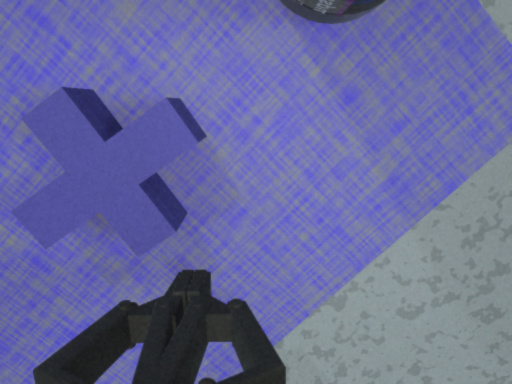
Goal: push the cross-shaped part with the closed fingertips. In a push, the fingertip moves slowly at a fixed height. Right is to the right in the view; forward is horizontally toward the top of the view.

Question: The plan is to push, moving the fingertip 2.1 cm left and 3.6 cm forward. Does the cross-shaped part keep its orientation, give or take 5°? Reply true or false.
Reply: true

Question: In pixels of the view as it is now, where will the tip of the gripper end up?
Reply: (145, 212)

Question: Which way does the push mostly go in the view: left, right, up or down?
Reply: up
